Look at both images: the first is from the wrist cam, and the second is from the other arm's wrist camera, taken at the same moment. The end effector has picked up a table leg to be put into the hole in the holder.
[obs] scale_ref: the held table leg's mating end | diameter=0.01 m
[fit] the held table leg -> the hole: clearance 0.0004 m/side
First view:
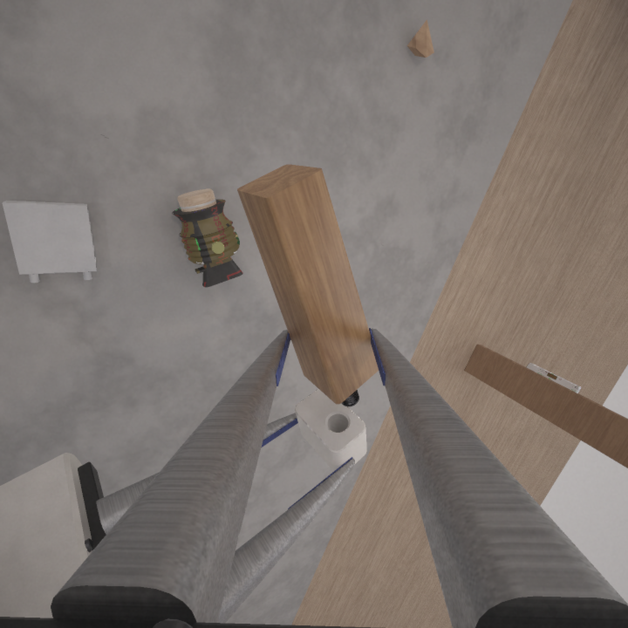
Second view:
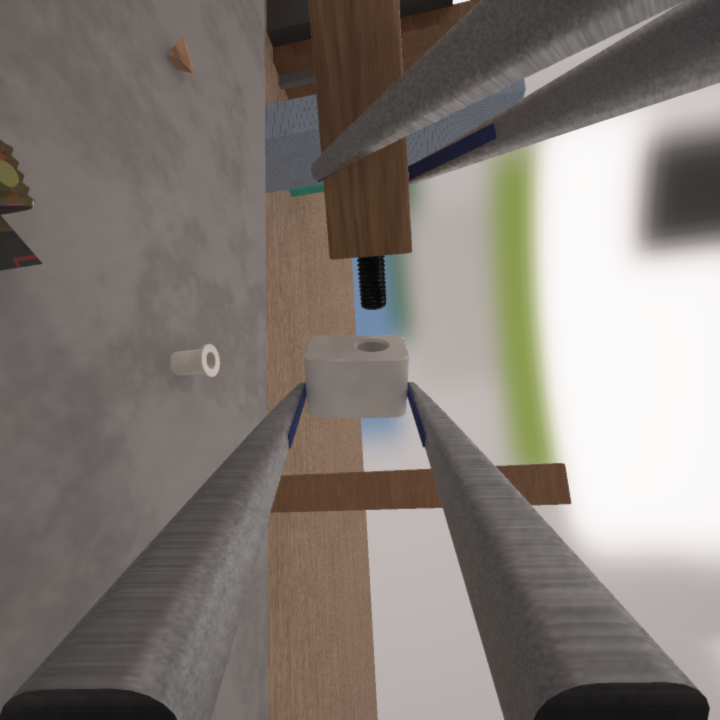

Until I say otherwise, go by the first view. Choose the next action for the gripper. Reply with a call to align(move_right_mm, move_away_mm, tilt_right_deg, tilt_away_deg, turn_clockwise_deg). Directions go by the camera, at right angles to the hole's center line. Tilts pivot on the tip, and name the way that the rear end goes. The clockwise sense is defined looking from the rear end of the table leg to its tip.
align(-7.5, -4.3, 7, 0, 0)

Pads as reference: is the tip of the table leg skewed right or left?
right
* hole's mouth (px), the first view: [337, 421]
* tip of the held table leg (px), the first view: [349, 398]
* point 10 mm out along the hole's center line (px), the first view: [336, 410]
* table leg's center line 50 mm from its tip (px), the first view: [326, 327]
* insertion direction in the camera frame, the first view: [0.13, 0.76, 0.63]
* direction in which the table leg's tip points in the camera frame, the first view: [0.26, 0.74, 0.62]
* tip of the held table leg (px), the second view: [373, 305]
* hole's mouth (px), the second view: [371, 344]
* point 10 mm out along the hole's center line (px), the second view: [372, 318]
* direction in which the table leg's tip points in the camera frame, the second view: [0.08, 0.86, 0.51]
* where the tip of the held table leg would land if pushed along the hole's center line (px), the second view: [373, 336]
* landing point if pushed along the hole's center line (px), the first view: [351, 413]

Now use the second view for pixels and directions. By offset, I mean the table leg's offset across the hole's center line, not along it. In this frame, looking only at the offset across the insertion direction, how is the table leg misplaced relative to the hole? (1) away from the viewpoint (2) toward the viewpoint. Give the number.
1

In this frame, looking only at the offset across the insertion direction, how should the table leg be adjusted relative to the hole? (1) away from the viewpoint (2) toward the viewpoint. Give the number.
2

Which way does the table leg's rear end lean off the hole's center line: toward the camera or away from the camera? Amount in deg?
toward, 6 degrees

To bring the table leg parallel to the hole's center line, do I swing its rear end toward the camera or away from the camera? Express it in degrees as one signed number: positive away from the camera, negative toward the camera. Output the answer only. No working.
+6
